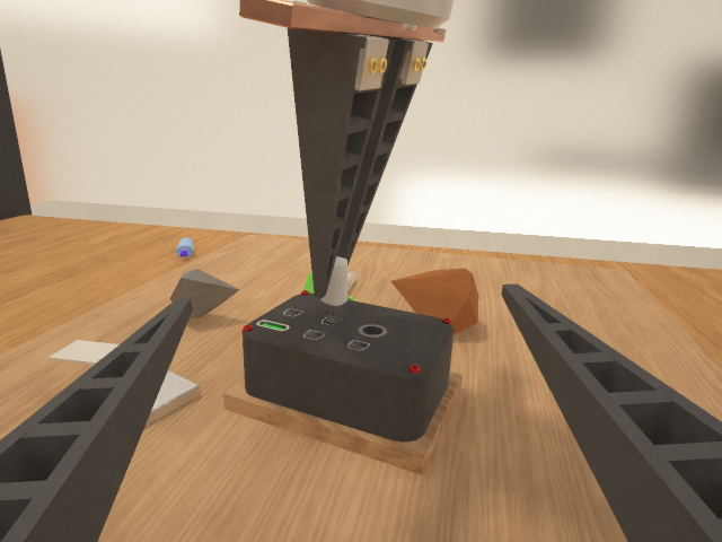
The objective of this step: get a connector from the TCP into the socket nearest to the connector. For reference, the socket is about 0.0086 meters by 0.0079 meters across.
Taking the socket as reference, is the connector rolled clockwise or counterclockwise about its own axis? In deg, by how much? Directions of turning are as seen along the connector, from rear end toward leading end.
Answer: Unclear from this view: somewhere between 17 degrees clockwise and 18 degrees counterclockwise. I'd look again from closer, or from another side.
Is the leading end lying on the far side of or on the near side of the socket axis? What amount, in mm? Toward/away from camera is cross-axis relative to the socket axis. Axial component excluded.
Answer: Far side, 0.8 mm
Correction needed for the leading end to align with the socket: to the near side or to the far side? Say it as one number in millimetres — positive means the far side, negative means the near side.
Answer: -0.8
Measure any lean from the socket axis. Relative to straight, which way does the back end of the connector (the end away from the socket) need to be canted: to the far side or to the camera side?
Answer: Far side
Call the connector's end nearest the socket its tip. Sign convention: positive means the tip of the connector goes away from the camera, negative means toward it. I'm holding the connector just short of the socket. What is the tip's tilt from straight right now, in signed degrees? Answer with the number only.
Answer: 8
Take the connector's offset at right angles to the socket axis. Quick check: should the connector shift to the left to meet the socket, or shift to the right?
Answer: It should shift to the left.
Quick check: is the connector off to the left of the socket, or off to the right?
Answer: It's off to the right.
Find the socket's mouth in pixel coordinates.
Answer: (330, 321)
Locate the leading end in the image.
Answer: (333, 319)
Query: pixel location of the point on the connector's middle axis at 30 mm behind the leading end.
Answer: (334, 269)
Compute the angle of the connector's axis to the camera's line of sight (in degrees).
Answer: 58 degrees
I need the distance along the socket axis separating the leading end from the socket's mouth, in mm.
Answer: 0.7 mm
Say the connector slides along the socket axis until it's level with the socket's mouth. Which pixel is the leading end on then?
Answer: (333, 320)
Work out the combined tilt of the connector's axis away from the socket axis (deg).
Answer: 8 degrees
